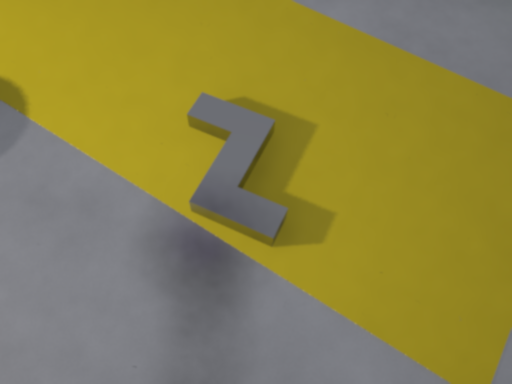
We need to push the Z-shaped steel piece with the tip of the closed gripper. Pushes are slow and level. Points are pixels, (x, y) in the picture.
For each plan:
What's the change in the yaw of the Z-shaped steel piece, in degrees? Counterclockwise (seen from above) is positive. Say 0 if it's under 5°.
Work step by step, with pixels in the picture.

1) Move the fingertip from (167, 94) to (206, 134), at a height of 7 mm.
Center of mass: (234, 164)
The line of the push goes through the center of mass.
That leaves almost no lever to turn it.
Answer: 0
